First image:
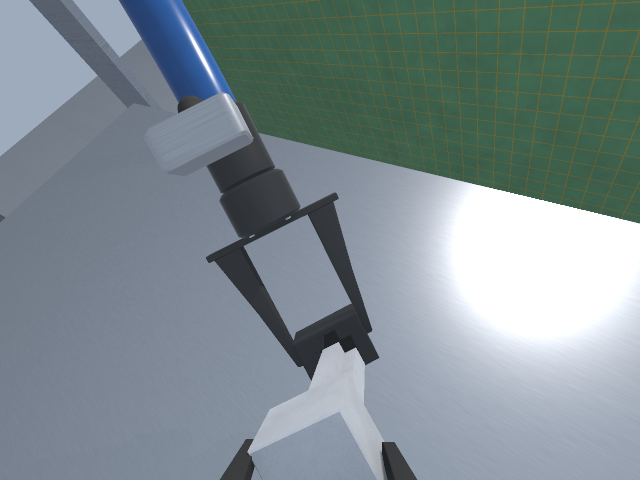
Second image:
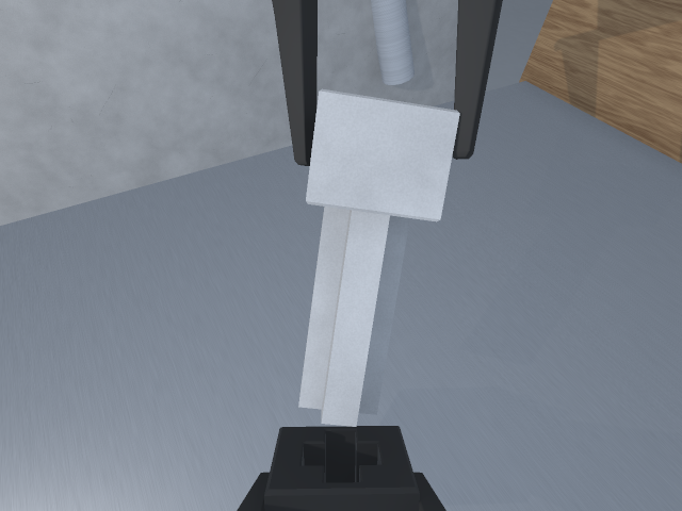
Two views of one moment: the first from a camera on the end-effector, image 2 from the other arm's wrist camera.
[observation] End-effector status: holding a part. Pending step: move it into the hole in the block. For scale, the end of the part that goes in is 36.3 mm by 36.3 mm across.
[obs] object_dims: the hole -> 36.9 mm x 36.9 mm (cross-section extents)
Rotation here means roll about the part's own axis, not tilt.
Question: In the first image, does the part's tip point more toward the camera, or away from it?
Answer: away
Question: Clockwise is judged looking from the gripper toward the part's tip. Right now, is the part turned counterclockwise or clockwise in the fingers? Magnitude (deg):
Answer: counterclockwise, 30°
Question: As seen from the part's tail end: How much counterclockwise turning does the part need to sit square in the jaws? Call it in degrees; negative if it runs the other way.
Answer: -30
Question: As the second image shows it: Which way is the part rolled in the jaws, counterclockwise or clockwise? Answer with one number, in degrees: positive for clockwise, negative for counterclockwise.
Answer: -30
